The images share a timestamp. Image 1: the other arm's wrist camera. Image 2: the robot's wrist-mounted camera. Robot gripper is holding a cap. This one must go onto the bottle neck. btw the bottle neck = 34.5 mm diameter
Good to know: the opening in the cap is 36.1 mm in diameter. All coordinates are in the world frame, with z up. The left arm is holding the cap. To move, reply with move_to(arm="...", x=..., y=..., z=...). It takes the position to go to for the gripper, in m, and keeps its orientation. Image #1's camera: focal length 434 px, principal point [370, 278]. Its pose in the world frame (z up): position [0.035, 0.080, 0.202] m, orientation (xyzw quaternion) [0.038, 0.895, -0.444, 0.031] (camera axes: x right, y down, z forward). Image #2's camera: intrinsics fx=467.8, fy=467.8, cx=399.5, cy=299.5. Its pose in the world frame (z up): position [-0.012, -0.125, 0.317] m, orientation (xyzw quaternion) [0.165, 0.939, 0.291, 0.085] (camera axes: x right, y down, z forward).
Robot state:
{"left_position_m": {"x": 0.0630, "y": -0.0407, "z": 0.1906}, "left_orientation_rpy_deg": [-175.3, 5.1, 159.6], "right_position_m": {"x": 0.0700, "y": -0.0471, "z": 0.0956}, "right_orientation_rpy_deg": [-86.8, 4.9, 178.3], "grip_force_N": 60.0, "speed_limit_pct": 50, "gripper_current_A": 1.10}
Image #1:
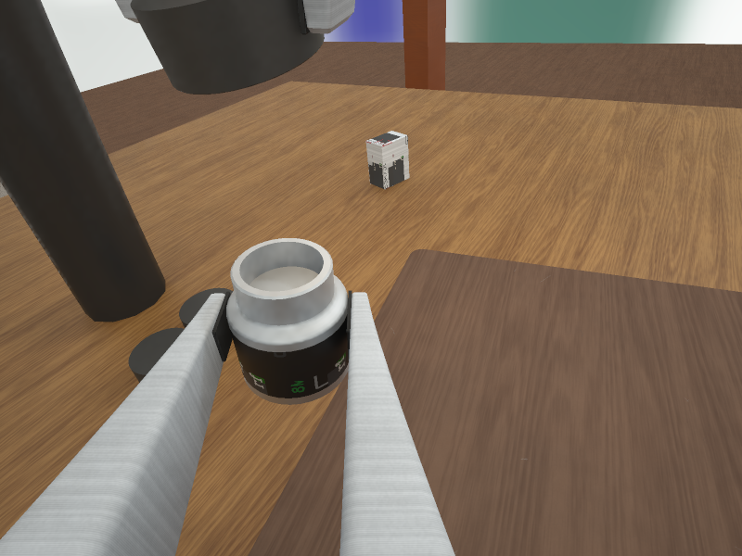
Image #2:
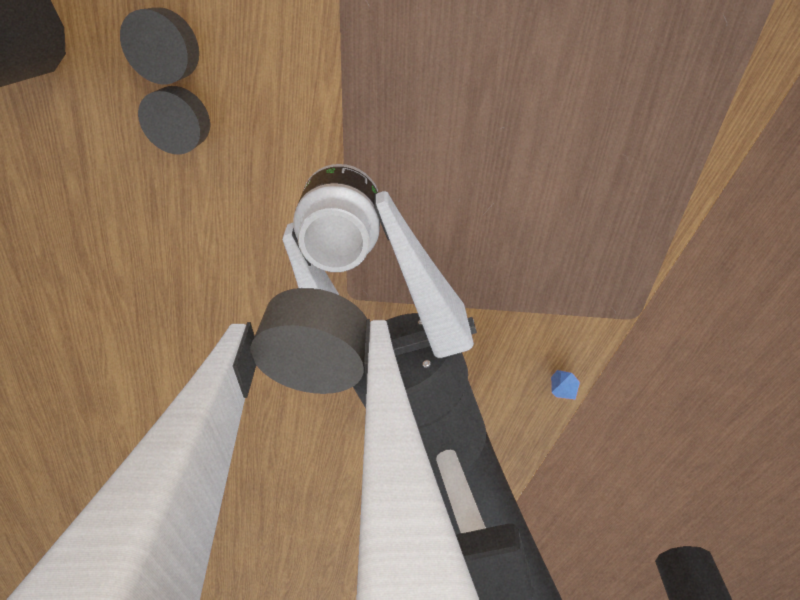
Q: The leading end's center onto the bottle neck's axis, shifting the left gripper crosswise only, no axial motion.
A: move_to(arm="left", x=0.0631, y=-0.0411, z=0.1906)

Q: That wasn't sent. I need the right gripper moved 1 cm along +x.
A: move_to(arm="right", x=0.0800, y=-0.0471, z=0.0956)

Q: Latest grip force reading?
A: 60.0 N
